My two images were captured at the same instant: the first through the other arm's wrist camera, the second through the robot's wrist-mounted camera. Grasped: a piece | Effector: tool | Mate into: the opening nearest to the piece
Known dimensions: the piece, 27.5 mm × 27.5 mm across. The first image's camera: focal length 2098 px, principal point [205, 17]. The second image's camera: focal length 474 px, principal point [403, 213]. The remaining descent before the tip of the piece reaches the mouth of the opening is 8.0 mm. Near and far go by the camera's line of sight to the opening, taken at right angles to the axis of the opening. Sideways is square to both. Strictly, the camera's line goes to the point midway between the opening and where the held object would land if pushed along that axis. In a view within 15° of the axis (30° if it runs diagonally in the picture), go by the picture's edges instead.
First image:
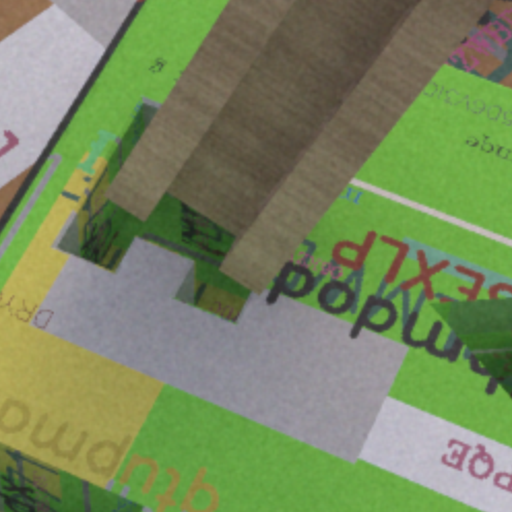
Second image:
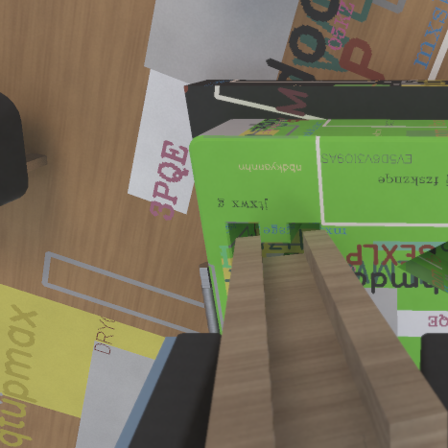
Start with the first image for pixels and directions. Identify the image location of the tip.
[217, 184]
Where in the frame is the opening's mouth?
[187, 206]
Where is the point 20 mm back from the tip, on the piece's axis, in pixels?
[268, 112]
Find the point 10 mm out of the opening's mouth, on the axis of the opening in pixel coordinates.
[187, 170]
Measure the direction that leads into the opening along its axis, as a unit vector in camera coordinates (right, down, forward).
[-0.01, 0.61, 0.79]
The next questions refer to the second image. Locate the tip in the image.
[284, 275]
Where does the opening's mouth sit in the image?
[277, 265]
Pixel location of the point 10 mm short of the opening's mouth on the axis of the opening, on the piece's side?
[269, 280]
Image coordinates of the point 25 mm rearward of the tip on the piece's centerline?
[290, 302]
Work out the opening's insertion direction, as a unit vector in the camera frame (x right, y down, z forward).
[0.03, -0.37, 0.93]
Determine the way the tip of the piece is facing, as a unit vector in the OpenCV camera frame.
[-0.30, -0.18, 0.94]
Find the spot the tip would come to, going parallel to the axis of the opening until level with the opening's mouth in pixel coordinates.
[291, 263]
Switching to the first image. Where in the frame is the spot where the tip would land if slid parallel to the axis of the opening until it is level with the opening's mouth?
[216, 212]
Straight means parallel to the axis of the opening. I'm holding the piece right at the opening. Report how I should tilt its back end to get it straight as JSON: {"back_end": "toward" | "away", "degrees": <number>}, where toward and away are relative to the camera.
{"back_end": "toward", "degrees": 2}
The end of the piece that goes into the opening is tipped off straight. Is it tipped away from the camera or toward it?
toward
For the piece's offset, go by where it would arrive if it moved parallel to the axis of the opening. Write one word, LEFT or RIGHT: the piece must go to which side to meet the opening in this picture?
LEFT
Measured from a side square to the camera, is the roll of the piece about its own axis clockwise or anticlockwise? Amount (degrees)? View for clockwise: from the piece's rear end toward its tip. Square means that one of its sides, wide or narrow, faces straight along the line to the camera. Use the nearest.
4° anticlockwise
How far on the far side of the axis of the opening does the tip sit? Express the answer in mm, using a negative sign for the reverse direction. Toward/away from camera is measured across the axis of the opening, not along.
-1.2
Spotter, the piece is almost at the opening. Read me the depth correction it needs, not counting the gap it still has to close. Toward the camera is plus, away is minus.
-1.2 mm
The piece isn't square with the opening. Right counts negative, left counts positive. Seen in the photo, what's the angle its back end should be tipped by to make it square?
21°
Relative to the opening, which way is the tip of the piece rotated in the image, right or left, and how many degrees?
Left, 21 degrees
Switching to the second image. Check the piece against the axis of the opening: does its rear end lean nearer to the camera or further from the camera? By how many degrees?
19° nearer
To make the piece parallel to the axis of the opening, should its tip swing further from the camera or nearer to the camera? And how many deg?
19° nearer
